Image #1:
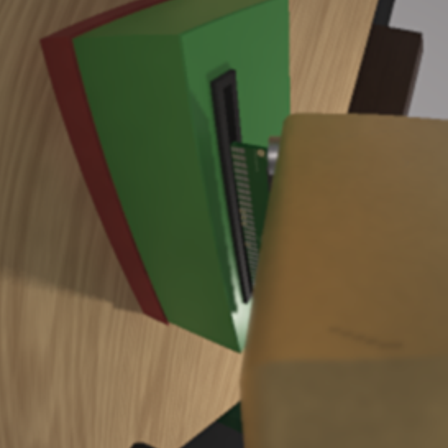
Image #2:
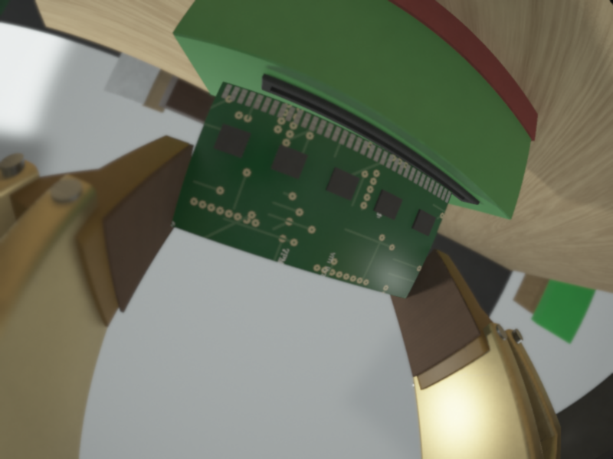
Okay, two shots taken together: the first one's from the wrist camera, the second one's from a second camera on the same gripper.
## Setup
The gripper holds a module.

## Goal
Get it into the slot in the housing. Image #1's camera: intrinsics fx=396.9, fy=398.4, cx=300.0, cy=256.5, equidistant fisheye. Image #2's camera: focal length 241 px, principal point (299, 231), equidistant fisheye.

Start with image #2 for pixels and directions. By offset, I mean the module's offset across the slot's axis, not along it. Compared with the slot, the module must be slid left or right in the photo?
Right
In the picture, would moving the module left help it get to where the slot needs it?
No
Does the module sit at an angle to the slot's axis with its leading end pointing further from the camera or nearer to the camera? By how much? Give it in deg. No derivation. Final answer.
Nearer, 1°
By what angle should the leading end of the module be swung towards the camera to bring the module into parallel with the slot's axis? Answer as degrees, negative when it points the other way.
-1
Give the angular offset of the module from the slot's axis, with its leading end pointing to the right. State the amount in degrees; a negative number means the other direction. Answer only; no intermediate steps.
-1
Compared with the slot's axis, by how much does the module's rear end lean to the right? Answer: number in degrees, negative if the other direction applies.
1
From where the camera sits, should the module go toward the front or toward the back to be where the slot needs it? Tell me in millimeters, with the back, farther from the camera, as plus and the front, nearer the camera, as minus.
+8.1 mm
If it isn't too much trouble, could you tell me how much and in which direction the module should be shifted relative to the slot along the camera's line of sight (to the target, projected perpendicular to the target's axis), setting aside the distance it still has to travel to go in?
8.1 mm away from the camera
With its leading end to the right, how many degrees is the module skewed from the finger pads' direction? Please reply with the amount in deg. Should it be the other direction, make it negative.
-2
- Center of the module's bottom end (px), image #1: (247, 250)
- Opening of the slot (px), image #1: (241, 208)
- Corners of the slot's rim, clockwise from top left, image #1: (223, 88), (231, 83), (255, 287), (250, 295)
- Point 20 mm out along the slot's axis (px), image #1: (307, 228)
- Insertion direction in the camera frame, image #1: [-0.92, -0.29, 0.28]
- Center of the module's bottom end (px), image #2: (358, 136)
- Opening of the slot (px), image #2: (390, 148)
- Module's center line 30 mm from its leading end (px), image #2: (314, 245)
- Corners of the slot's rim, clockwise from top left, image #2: (270, 85), (469, 201), (462, 199), (269, 90)
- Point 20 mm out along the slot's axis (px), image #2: (364, 212)
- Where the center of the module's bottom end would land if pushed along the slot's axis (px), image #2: (362, 126)
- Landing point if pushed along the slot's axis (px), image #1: (238, 247)
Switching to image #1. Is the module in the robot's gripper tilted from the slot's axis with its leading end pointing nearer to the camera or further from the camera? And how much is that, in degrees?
Further, 1°
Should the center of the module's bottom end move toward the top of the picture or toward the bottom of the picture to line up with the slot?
Up
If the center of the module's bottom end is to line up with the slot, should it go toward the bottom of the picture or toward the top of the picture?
Up
